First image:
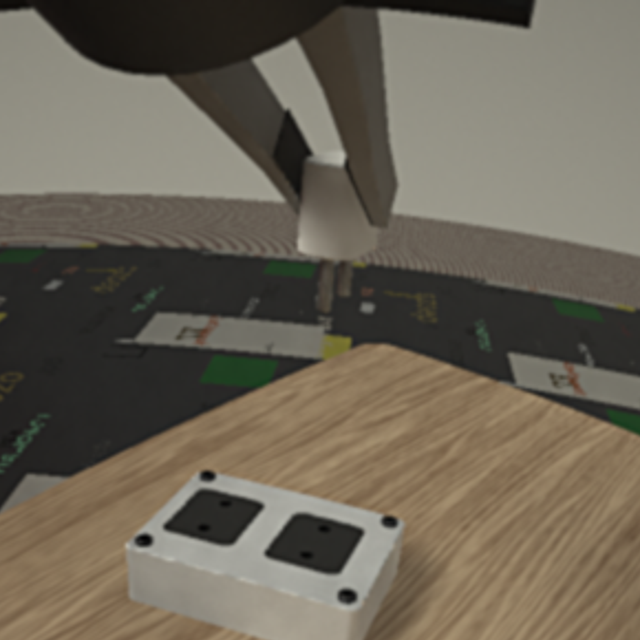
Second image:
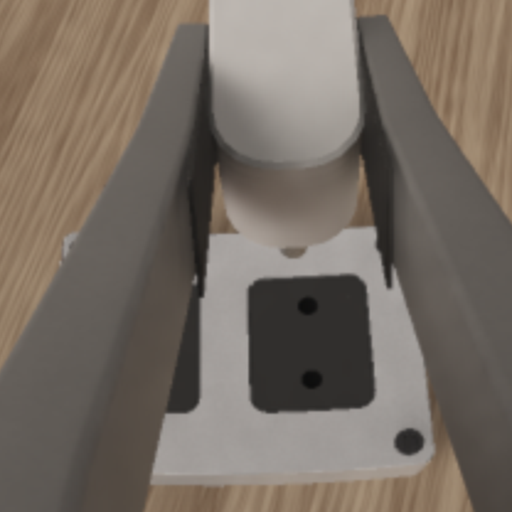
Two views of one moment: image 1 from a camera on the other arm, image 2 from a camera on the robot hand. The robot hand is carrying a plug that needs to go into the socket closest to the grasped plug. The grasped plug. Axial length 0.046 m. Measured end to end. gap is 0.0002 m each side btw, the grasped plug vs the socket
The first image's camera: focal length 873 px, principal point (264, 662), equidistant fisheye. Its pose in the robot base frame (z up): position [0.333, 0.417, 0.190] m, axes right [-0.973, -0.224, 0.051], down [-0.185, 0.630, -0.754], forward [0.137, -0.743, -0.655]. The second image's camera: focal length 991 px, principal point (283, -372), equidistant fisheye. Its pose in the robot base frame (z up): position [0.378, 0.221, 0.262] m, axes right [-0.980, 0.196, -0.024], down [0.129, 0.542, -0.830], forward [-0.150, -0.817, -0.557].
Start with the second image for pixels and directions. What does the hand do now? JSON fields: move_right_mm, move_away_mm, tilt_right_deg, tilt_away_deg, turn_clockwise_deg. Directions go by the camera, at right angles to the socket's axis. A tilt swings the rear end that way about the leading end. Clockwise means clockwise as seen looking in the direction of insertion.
{"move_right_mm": 2.8, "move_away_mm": -2.7, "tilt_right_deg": 0, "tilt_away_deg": 0, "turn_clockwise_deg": 0}
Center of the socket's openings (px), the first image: (316, 541)
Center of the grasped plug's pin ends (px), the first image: (333, 302)
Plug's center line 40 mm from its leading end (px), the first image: (344, 177)
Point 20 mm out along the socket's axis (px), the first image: (321, 492)
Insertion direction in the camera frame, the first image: [-0.05, 0.75, 0.65]
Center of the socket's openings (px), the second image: (309, 342)
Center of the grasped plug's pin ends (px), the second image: (290, 194)
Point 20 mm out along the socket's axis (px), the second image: (309, 320)
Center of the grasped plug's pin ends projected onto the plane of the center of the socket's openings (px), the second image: (297, 332)
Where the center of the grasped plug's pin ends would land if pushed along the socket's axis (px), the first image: (311, 536)
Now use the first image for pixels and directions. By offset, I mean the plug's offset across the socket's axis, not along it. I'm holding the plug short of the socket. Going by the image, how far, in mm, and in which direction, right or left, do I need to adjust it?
1.9 mm, right
